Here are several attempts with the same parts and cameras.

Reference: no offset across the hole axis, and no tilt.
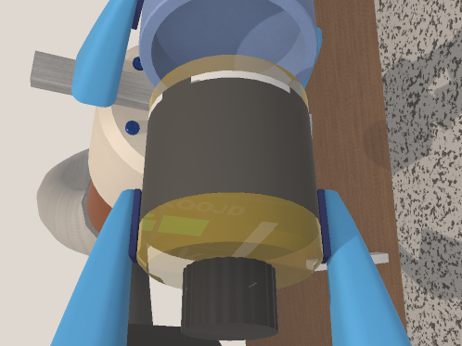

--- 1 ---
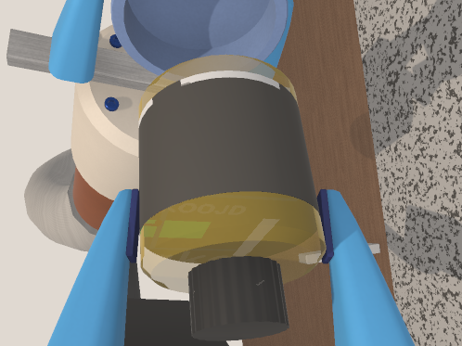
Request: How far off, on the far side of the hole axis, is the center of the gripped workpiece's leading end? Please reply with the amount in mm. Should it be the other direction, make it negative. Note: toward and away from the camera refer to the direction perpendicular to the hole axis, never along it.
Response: 3
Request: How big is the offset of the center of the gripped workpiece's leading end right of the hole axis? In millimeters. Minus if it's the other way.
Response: 3
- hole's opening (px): (200, 24)
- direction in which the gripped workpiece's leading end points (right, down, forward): [-0.08, -0.91, 0.41]

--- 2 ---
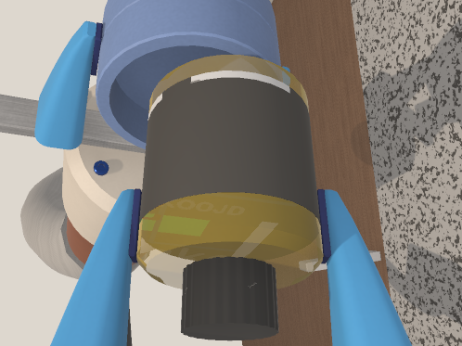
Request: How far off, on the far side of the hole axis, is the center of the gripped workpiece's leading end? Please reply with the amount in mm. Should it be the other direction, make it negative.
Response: -1
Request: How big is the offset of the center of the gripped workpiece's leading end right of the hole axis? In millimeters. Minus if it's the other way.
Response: 9
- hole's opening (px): (190, 107)
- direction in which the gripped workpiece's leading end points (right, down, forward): [0.01, -0.91, 0.41]

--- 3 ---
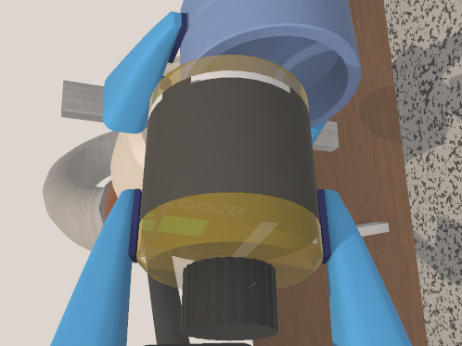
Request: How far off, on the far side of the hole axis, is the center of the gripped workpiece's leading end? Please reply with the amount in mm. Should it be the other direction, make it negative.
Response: -5
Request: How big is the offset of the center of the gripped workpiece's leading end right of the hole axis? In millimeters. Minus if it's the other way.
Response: -10
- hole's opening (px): (269, 93)
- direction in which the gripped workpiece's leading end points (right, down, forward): [0.01, -0.91, 0.41]

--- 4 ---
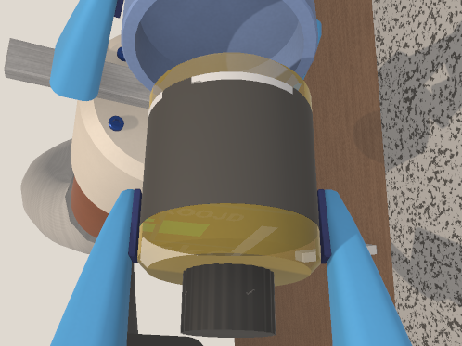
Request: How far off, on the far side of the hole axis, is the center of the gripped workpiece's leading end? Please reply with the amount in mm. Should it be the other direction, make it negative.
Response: 5
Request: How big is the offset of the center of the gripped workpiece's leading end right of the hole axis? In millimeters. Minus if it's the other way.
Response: 2
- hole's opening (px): (219, 53)
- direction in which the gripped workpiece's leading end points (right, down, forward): [0.02, -0.95, 0.32]

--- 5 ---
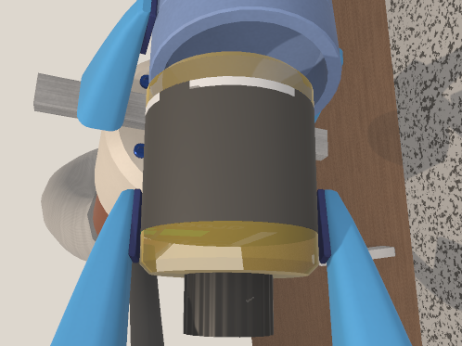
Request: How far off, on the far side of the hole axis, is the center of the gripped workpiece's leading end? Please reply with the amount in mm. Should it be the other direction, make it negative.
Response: -3
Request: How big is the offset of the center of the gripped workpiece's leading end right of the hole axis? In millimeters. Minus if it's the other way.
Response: -3
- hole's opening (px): (244, 87)
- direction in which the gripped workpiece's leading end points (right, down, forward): [0.01, -0.98, 0.18]

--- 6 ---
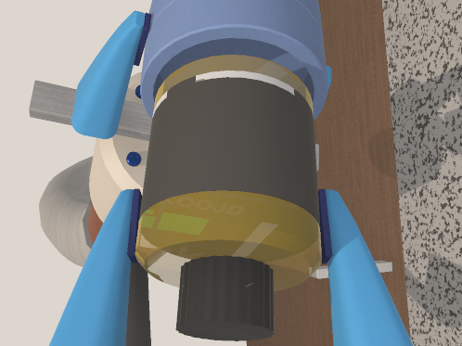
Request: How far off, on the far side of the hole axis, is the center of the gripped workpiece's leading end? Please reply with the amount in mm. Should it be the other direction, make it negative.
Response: 0
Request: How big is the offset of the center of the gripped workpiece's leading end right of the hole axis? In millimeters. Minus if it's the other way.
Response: 0
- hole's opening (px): (233, 101)
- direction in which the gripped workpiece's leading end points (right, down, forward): [0.05, -0.91, 0.42]

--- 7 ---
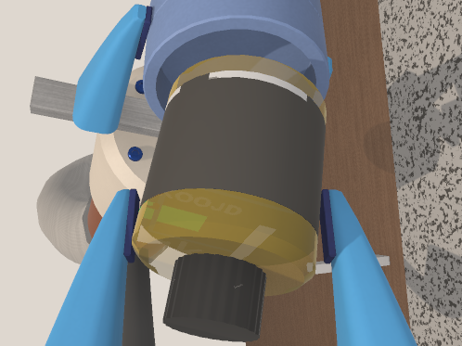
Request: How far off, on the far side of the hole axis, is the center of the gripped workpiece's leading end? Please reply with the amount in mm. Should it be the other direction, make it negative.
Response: 0
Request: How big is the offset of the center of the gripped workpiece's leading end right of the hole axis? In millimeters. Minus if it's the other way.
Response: 3
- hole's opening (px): (235, 93)
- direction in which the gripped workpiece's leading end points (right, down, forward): [0.16, -0.90, 0.41]
